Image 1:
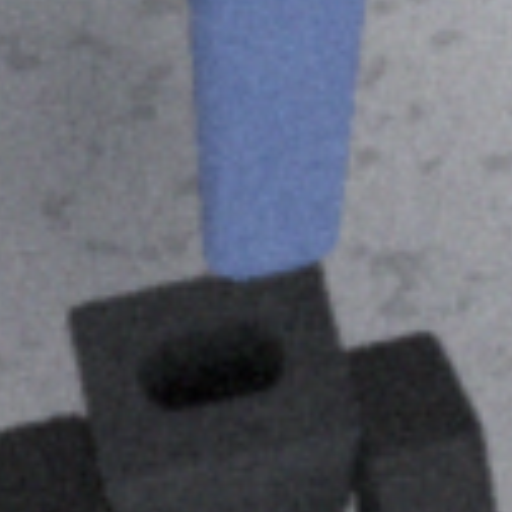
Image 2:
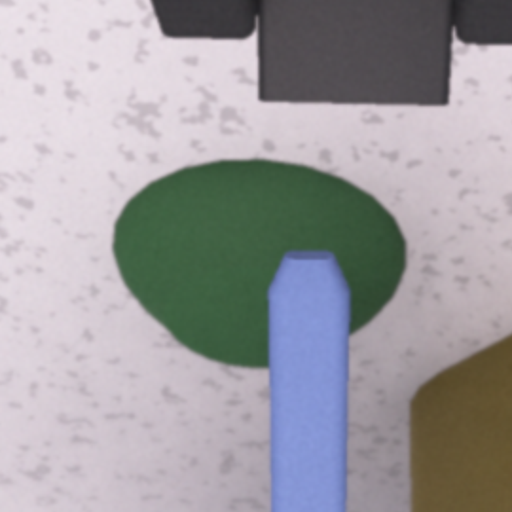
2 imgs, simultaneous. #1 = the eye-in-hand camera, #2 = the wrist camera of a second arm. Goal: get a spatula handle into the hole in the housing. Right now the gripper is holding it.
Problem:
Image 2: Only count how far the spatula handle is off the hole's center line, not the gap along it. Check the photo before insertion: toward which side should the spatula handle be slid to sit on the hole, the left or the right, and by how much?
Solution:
The right, 4.2 mm

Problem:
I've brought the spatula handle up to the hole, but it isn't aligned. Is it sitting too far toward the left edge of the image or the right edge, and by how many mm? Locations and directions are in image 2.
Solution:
The left edge, 4.2 mm
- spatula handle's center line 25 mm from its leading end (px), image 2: x=308, y=461
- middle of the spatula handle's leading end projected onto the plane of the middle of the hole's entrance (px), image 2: x=310, y=77
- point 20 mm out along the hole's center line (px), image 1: x=209, y=288

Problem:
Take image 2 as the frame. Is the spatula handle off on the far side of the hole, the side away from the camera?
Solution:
Yes

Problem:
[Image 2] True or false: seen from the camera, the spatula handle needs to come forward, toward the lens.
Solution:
True
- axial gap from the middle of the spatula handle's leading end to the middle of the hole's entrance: 19.2 mm
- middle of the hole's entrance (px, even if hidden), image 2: x=354, y=82
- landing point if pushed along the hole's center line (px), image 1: x=268, y=332
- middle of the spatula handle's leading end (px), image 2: x=309, y=255
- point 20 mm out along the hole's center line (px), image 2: x=349, y=269
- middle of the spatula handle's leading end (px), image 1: x=270, y=255
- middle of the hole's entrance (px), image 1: x=212, y=366

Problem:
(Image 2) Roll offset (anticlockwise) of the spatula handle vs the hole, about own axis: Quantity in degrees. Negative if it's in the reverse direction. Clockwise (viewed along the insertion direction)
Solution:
-1

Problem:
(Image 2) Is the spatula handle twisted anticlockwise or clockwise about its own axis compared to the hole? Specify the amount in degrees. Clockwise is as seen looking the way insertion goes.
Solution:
clockwise, 1°
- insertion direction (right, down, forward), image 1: [0.00, 0.25, 0.97]

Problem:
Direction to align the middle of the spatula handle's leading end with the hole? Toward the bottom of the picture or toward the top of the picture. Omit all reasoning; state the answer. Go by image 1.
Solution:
down

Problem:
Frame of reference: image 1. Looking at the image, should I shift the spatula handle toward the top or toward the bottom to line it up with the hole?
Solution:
Shift it toward the bottom of the image.

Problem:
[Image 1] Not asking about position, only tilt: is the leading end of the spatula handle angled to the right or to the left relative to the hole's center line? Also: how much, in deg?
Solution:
0°
